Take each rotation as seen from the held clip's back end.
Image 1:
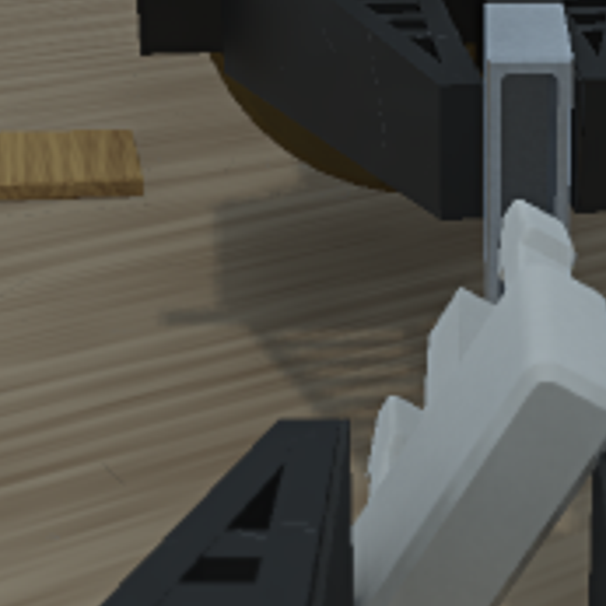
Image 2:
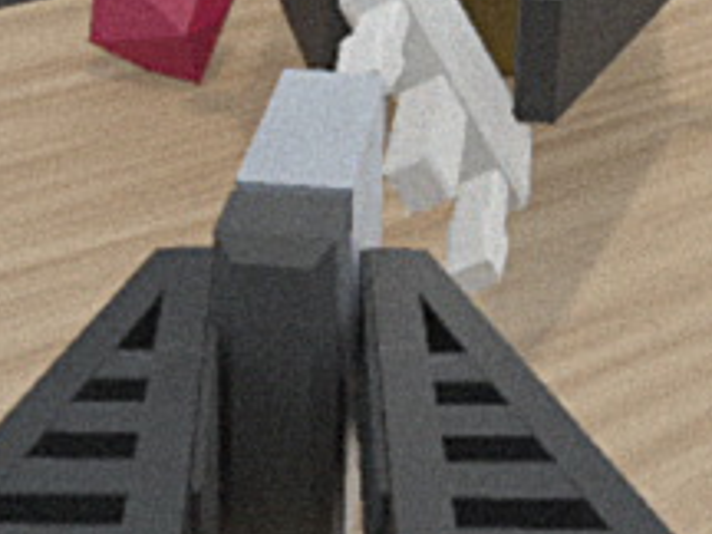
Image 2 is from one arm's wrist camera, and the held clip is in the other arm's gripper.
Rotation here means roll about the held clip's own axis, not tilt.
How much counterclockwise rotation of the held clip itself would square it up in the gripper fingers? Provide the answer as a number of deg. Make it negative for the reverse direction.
30.5

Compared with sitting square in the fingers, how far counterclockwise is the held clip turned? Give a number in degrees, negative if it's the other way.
-30.5
